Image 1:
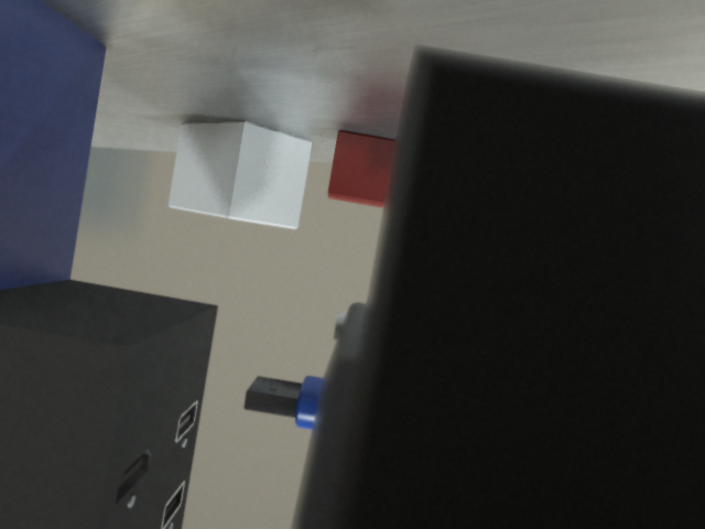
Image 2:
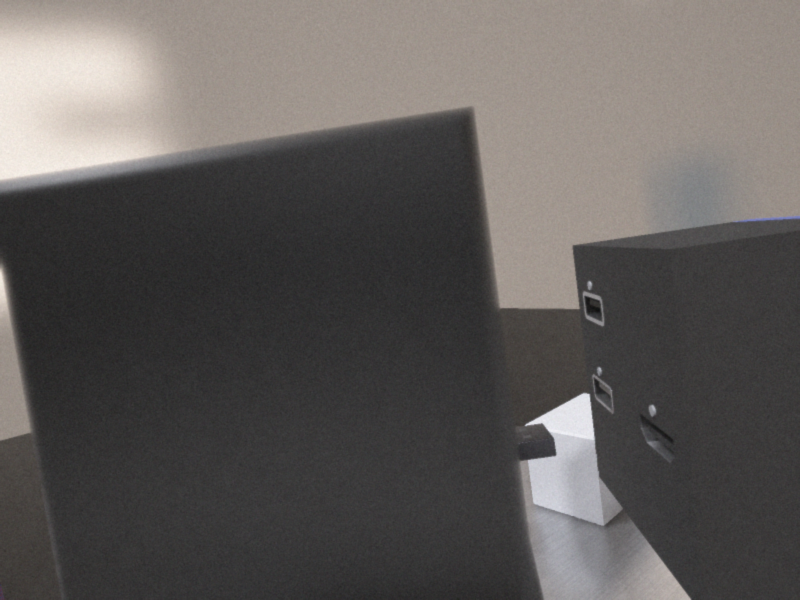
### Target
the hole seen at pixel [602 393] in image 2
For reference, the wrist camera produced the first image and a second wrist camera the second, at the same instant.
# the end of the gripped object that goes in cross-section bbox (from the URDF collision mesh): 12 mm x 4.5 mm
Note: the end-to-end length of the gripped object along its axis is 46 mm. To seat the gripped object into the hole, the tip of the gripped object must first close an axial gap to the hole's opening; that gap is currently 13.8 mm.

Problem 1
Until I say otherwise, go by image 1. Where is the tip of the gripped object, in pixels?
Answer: [250, 391]

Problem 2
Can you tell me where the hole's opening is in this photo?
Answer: [187, 420]

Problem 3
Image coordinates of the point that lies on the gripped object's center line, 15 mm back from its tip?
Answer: [313, 402]

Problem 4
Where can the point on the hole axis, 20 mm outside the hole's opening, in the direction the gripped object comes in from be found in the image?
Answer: [269, 435]

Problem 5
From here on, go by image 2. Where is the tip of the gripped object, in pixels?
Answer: [549, 438]

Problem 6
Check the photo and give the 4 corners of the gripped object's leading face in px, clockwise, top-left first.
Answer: [542, 422], [554, 437], [557, 456], [545, 439]

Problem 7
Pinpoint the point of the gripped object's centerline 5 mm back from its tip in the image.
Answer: [529, 441]

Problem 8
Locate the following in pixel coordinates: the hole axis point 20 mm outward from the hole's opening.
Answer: [519, 404]

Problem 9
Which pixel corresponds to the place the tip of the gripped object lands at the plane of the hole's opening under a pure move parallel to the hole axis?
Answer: [607, 431]

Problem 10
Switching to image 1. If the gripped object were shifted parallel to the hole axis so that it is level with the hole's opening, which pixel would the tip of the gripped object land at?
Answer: [193, 381]

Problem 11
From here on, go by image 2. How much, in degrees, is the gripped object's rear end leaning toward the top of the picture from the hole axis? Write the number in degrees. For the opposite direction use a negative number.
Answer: -1

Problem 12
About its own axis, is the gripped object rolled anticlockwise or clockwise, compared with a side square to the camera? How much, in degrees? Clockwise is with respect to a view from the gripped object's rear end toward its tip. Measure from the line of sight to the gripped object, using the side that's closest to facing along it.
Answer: Clockwise, 20°

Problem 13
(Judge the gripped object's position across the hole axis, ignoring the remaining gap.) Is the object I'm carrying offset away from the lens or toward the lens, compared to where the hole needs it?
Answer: It's offset away from the lens.

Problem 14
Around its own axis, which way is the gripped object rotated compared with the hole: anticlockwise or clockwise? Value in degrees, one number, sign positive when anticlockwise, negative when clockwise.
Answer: 2
